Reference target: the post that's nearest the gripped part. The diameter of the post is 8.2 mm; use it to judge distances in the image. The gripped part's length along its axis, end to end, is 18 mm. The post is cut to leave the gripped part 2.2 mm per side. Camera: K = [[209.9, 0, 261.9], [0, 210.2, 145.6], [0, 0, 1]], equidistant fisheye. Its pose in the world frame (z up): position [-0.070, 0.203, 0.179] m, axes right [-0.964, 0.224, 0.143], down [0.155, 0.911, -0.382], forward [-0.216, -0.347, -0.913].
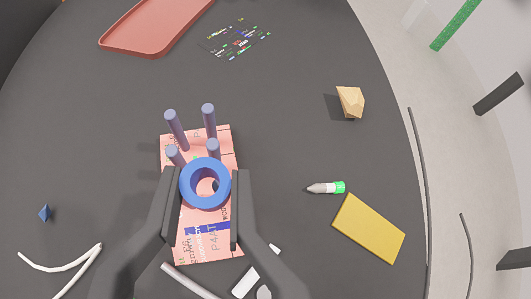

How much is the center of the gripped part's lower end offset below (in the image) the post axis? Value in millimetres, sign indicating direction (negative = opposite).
4.4
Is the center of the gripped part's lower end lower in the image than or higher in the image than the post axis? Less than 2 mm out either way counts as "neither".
lower
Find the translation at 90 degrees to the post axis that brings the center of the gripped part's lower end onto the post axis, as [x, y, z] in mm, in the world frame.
[-5.3, -3.3, 0.0]
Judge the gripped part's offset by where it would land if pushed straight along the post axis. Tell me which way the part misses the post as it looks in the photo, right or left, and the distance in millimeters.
Left, 4.4 millimeters
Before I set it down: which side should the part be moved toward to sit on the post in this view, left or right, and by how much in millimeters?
Right, 4.4 millimeters
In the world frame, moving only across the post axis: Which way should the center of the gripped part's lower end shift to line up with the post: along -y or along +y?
-y
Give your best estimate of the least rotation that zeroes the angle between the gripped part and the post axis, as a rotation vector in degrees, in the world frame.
[0, 0, 0]
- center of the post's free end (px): [219, 185]
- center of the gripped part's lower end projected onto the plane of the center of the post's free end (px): [210, 192]
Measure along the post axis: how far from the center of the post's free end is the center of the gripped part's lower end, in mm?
Can't tell exactly when looking along the axis: about 2 to 14 mm. A side view would help.
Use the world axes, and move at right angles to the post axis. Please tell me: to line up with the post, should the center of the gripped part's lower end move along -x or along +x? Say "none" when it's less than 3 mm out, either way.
-x
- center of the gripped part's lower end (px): [208, 189]
